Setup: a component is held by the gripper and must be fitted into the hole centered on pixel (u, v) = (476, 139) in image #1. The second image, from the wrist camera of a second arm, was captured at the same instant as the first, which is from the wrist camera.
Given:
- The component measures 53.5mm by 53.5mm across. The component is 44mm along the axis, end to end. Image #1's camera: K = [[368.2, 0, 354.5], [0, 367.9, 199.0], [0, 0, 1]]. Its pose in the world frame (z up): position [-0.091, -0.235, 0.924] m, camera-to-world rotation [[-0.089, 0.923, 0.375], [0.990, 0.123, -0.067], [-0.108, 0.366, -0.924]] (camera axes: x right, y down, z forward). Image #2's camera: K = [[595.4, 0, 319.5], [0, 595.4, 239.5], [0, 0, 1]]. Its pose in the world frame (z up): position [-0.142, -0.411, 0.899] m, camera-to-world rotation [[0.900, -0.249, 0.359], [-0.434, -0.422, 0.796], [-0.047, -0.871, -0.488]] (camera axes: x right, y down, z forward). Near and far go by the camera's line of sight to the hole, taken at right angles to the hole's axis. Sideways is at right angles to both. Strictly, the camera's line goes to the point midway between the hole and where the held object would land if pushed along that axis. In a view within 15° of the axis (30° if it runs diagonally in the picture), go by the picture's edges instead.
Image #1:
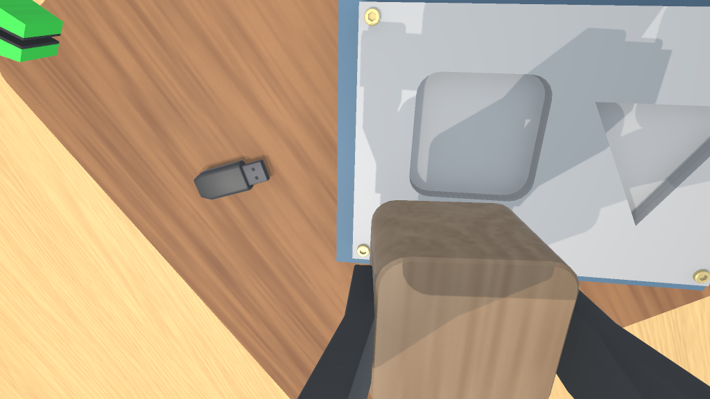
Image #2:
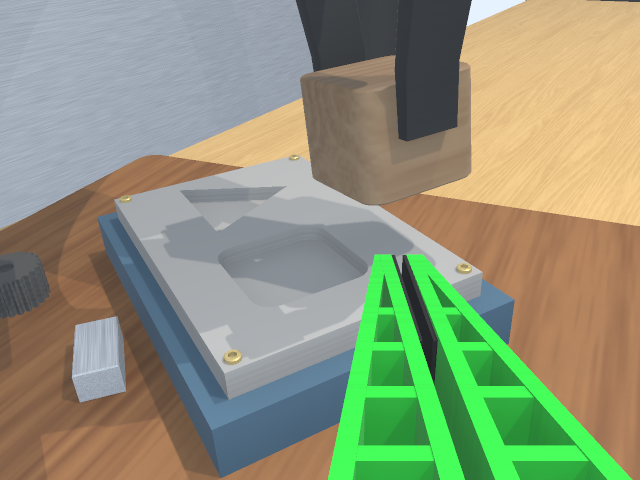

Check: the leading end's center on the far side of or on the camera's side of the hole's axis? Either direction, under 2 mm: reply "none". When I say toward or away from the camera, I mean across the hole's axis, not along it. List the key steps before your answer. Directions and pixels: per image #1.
Image #1: leading end at x=437, y=264, hole at x=476, y=139
Image #2: leading end at x=389, y=175, hole at x=291, y=261
Let g be the gap along the axis, d the offset away from image #1's camera, and s the offset to the right in image #1
s ≈ -33.4 mm
In image #1 it looks 27.2 mm out along the axis: 0.29 g + 0.9 d + 0.32 s = 27.2
In image #2 it looks 33.4 mm out along the axis: 0.86 g + 0.41 d + 0.32 s = 33.4
Solving: g = 36.9 mm, d = 30.2 mm
=> far side

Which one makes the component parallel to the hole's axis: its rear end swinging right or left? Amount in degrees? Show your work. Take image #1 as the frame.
Leading end at x=437, y=264
30 mm back along its center line: x=456, y=313
If it were straight, that would be at x=447, y=315
The difference has a component of 8.9 px right
At about 3.19 px/mm, that's 8.9 / 3.19 = 2.8 mm
Its rear end leans asin(2.8 / 30) = 5° that way, so its leading end points left
=> left, 5 degrees

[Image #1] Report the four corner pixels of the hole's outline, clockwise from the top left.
x=418, y=70, x=557, y=75, x=529, y=202, x=407, y=195

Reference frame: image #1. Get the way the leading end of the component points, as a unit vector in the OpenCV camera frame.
[0.02, -0.34, 0.94]

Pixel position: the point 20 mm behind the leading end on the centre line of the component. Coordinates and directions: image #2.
x=386, y=129

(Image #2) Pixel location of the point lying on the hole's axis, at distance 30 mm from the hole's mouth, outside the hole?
x=286, y=201

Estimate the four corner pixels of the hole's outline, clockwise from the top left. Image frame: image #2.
x=211, y=253, x=315, y=221, x=377, y=270, x=260, y=312

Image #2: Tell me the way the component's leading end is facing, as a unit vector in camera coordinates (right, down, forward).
[0.12, 0.90, 0.43]

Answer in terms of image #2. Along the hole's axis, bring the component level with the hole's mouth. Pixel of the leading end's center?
x=388, y=250

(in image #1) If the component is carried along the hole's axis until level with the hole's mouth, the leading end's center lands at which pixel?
x=430, y=224
